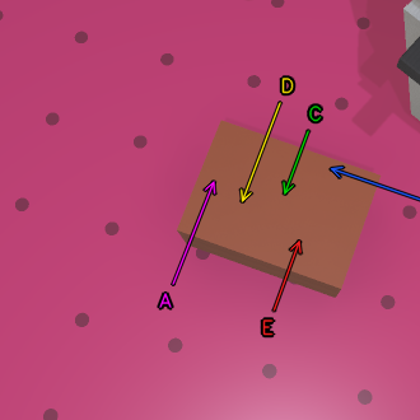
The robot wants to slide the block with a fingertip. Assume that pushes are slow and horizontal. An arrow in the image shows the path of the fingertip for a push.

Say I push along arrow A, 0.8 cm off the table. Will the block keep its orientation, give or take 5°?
No
